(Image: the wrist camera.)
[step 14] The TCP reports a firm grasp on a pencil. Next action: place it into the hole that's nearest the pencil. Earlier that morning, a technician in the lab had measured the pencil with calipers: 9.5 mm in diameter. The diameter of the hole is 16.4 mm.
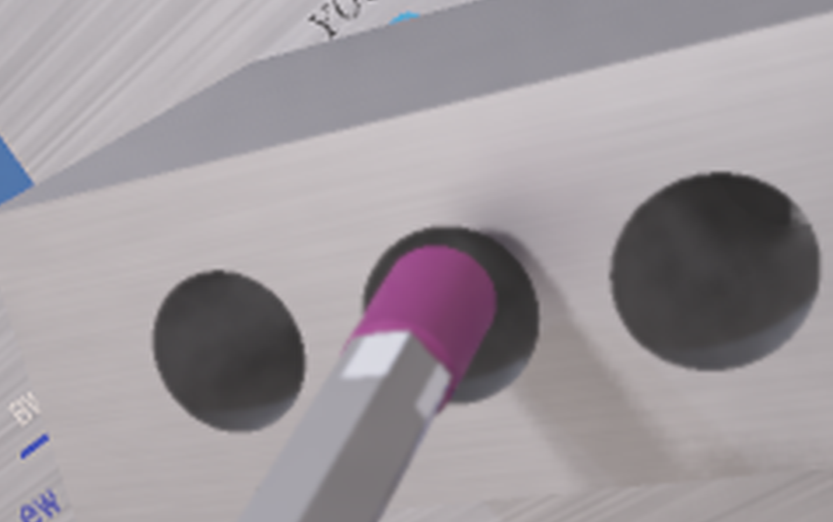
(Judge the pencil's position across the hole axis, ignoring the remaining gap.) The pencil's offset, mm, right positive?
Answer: 1.1 mm

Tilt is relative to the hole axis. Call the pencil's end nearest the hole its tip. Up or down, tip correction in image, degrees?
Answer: Down 9°

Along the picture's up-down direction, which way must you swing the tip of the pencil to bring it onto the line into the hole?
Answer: Downward

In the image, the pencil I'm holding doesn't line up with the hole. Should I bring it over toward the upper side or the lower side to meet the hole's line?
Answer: lower

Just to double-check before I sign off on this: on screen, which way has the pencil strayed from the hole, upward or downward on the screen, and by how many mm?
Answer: Upward, 4.7 mm

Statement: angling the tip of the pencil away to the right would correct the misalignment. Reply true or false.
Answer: true

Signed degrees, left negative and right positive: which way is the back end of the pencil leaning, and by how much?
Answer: +4°

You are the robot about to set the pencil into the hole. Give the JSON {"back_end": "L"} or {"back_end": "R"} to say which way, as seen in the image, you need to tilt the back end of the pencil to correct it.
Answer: {"back_end": "L"}
